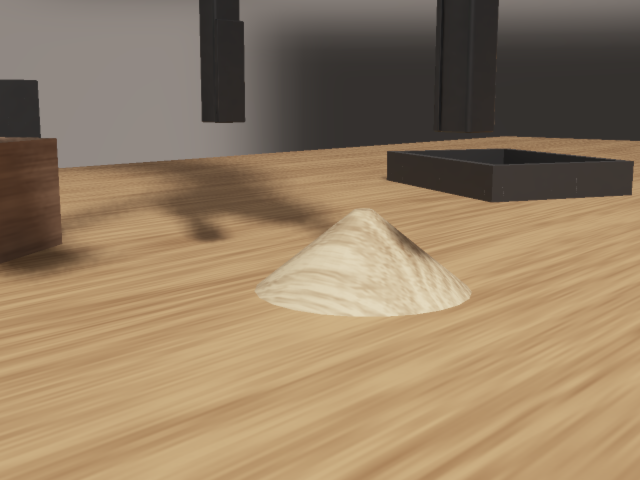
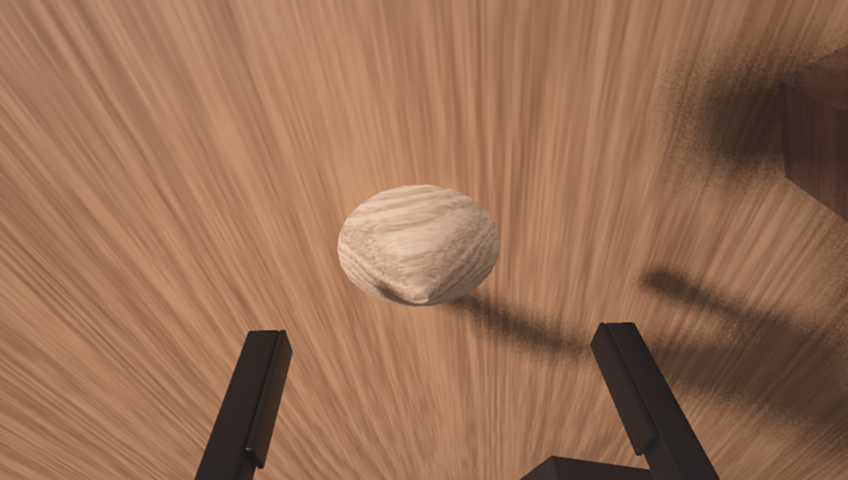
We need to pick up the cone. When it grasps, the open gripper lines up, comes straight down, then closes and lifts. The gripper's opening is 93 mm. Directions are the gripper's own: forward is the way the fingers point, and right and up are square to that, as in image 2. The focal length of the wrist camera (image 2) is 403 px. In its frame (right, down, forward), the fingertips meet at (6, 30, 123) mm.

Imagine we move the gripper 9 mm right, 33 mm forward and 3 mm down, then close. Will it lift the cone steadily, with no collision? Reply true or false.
false

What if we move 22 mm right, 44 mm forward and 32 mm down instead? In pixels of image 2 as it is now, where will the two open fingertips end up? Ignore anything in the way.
(376, 301) and (586, 297)

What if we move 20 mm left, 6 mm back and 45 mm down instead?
(255, 432) and (512, 425)

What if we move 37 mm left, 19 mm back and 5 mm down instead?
(138, 412) and (481, 402)
